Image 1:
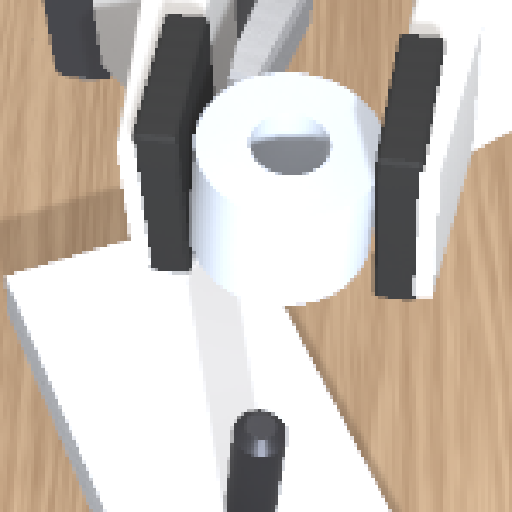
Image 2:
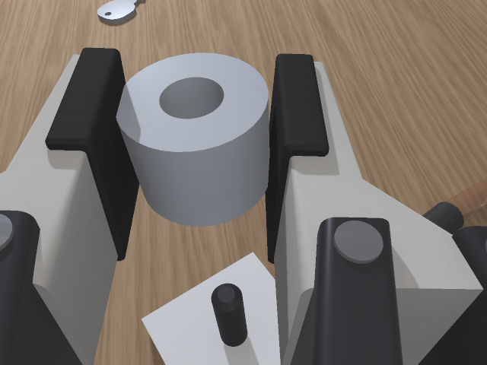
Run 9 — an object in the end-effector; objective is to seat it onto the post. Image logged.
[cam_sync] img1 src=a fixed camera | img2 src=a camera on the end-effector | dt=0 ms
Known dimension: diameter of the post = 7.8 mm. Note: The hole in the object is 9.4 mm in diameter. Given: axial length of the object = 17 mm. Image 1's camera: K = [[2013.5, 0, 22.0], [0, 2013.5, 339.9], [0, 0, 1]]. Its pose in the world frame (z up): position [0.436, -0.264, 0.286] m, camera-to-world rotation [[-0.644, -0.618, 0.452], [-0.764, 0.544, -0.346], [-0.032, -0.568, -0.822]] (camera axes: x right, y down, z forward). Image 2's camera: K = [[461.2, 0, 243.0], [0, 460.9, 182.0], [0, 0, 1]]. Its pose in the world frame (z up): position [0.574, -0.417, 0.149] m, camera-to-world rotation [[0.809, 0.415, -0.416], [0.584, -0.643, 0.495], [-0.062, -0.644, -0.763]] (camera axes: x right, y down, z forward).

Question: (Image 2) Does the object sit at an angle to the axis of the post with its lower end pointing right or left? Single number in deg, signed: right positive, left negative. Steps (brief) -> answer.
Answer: Lower end at (206, 174)
10 mm back along its center line: (198, 132)
If it were straight, that would be at (198, 132)
The difference has a component of 0.1 px right
At about 6.43 px/mm, that's 0.1 / 6.43 = 0.0 mm
Its back end leans asin(0.0 / 10) = 0° that way
Final answer: 0
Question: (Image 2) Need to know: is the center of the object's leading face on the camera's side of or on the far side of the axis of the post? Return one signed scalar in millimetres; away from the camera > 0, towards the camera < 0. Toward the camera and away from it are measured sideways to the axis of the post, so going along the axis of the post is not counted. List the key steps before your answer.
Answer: Image 2: lower end at (206, 174), post at (226, 294)
Image 1: lower end at (279, 233), post at (260, 426)
Let g be the gap along the axis, d the offset away from image 2's camera, and s the offset to the right in image 2
s ≈ 0.6 mm
In image 2 it looks 20.3 mm out along the axis: 0.46 g + 0.89 d - 0.01 s = 20.3
In image 1 it looks 23.7 mm out along the axis: 0.54 g - 0.84 d - 0.1 s = 23.7
Solving: g = 44.1 mm, d = 0.0 mm
Final answer: 0.0
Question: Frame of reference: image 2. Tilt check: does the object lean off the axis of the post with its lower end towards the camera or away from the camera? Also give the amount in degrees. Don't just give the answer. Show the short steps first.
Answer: If it were straight, the object would be seen about 42° from end-on
It's seen about 42° from end-on
Its back end leans 42 - 42 = 0°
Final answer: 0°
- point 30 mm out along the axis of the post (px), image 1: (276, 301)
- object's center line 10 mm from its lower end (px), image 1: (285, 182)
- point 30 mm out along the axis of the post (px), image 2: (212, 224)
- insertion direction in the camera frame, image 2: [0.06, 0.64, 0.76]
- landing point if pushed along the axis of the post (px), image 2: (228, 293)
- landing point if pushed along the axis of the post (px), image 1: (256, 426)
